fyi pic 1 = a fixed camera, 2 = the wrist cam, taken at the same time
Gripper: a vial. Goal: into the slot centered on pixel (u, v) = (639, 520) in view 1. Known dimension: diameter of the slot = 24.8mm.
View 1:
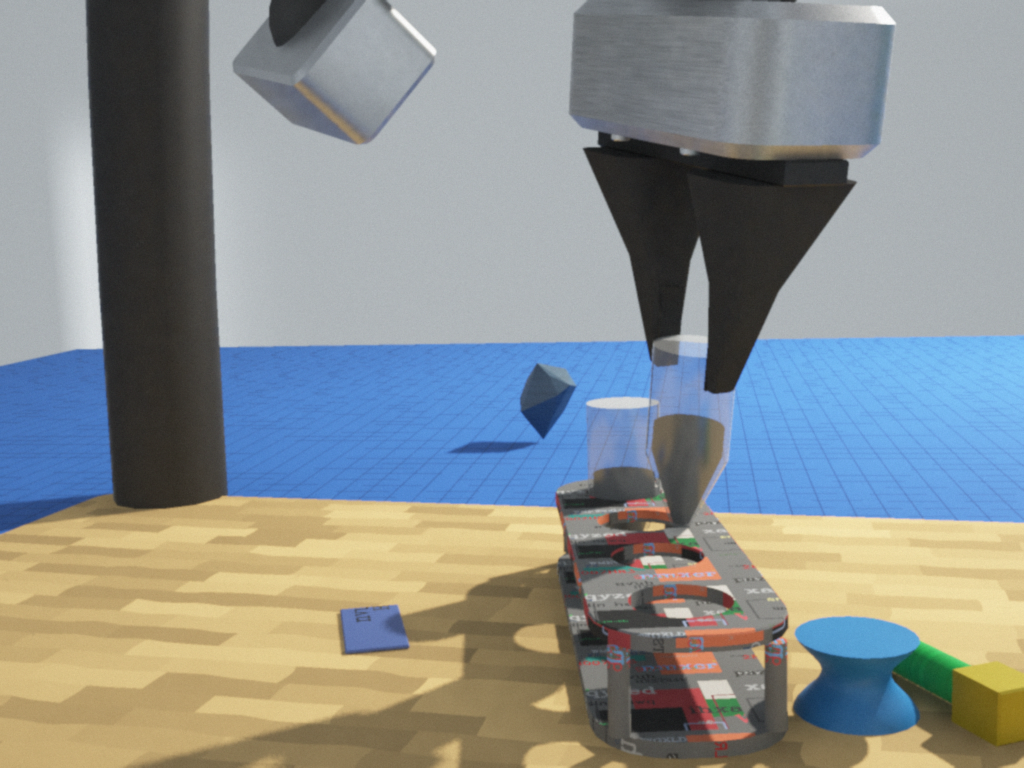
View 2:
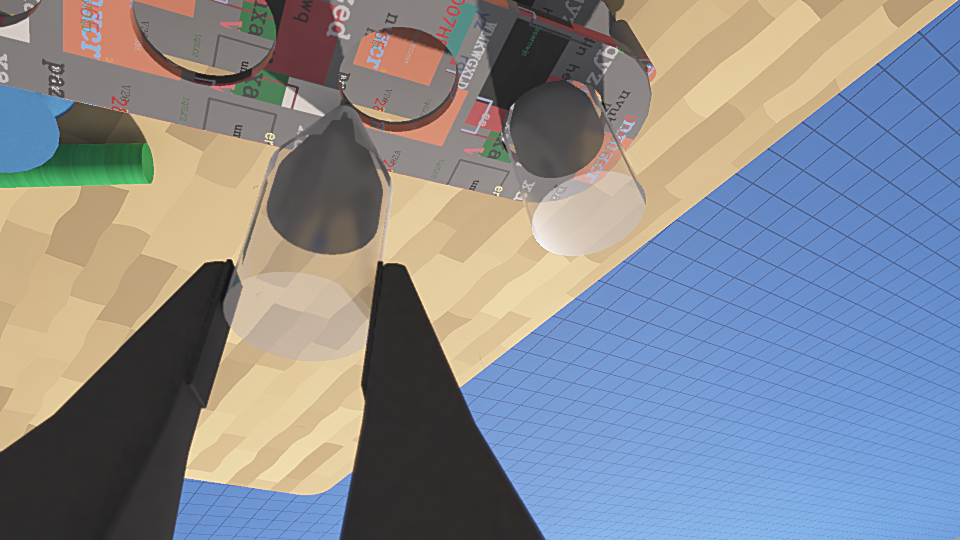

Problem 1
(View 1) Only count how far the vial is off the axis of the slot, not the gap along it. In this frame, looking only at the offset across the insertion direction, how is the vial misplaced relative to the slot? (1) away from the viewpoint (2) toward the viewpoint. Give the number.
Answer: 2

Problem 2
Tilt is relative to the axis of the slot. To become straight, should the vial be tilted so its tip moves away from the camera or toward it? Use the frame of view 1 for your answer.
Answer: It should be tilted so its tip moves toward the camera.

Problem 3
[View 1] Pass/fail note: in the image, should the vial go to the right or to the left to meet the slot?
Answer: To the left

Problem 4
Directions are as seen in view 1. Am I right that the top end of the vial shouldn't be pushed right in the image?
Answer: Yes

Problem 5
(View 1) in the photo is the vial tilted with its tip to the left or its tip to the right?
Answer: left
